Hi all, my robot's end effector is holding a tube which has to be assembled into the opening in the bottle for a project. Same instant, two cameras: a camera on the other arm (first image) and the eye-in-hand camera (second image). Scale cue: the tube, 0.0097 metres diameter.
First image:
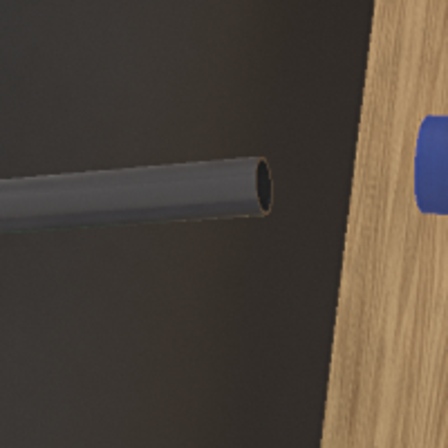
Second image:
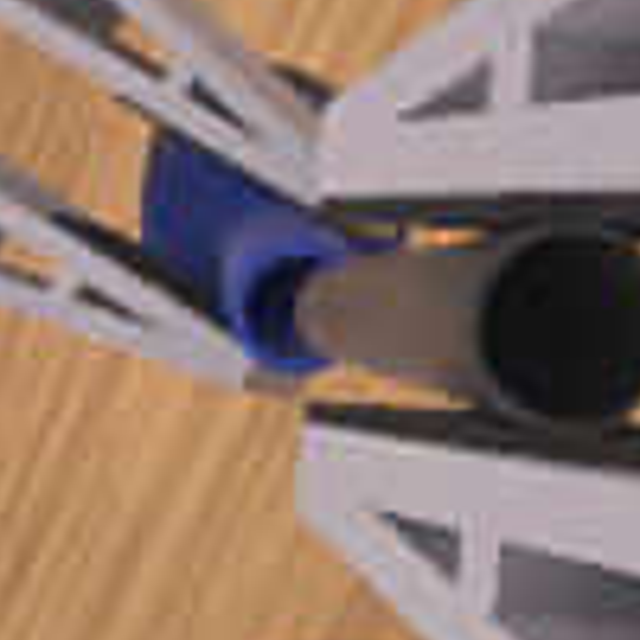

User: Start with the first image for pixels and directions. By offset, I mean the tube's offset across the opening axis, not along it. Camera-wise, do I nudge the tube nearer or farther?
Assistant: nearer

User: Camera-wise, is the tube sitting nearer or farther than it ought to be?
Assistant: farther

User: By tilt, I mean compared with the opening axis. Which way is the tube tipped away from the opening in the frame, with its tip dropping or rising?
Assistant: rising

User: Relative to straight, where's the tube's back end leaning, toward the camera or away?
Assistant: It's leaning toward the camera.

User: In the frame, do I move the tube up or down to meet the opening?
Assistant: up

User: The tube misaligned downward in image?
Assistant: Yes
